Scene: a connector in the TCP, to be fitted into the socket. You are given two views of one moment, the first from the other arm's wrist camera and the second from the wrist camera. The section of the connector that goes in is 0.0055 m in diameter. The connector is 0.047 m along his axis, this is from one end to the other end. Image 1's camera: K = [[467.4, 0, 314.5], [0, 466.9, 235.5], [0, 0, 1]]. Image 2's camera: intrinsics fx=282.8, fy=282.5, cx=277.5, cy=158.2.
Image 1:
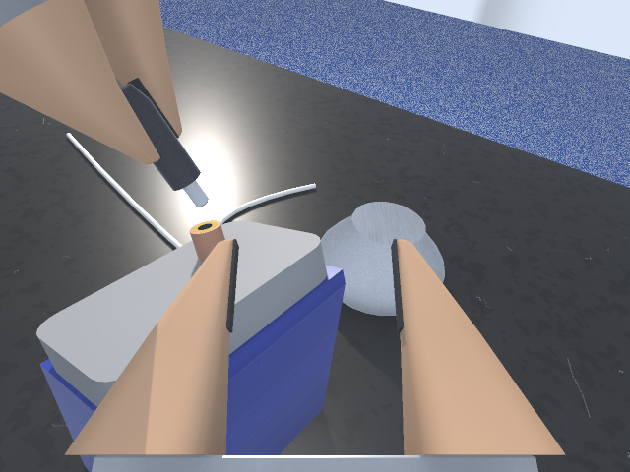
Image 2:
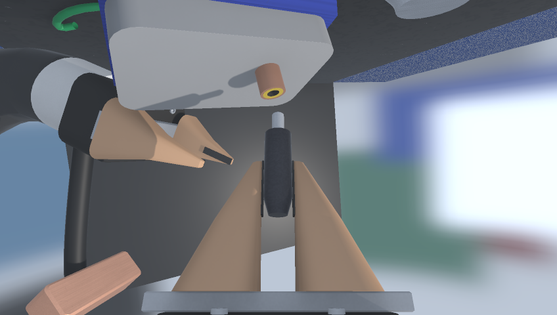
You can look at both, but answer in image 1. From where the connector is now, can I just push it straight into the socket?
Not yet. Tilt the connector's back end 18 deg right and 5 deg away from the camera, pivoting on its tip. Shift the connector 2.0 mm left and 1.4 mm away from the camera. Then guide it straight in.
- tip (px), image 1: (203, 203)
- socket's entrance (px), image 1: (205, 227)
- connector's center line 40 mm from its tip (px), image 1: (135, 109)
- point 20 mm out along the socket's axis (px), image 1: (189, 177)
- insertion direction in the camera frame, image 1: [0.18, 0.89, 0.41]
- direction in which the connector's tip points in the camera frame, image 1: [0.43, 0.73, 0.52]
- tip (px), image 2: (277, 113)
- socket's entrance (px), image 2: (273, 93)
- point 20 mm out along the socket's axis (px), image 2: (283, 133)
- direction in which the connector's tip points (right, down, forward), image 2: [0.00, -0.90, 0.43]
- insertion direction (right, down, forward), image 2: [-0.24, -0.95, 0.22]
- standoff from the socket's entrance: 9.5 mm
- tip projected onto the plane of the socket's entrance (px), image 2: (273, 95)
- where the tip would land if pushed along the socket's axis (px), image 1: (210, 226)
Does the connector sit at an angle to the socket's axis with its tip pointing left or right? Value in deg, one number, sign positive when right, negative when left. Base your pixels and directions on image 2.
12
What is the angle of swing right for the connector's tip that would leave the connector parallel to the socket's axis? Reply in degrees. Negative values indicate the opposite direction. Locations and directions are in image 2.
-12
